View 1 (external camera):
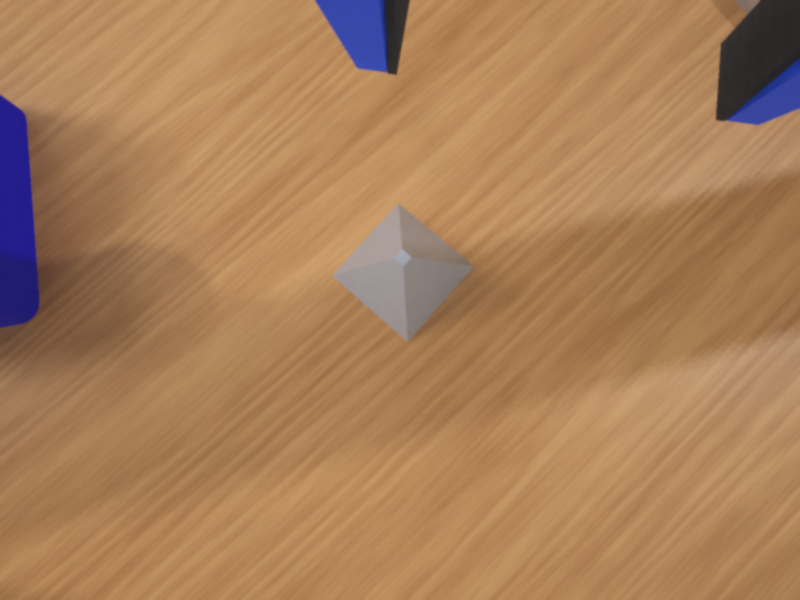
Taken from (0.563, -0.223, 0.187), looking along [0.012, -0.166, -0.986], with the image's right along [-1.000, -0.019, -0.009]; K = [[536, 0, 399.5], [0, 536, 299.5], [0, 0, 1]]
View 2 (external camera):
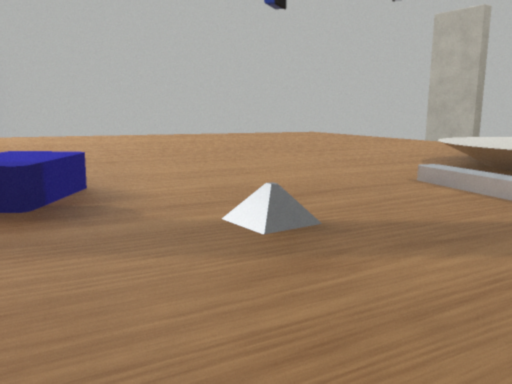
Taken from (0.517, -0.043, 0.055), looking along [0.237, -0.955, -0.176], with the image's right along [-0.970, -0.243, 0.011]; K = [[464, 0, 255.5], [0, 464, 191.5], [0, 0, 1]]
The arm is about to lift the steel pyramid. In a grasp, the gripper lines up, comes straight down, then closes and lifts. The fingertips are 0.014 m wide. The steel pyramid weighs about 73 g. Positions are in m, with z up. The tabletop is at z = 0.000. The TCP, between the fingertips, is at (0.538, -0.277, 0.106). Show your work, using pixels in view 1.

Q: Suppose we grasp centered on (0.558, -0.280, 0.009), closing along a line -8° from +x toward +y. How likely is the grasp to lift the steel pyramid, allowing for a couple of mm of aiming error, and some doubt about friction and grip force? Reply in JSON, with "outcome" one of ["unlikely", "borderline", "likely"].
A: Open fingertips: (345, 210) and (494, 233)
Their height above the table: 0.009 m
Way in: clear.
The fingers overlap it by 0.004 m from their tips.
They meet a corner or a slope.
That's too steep for friction to hold.
Answer: {"outcome": "unlikely"}
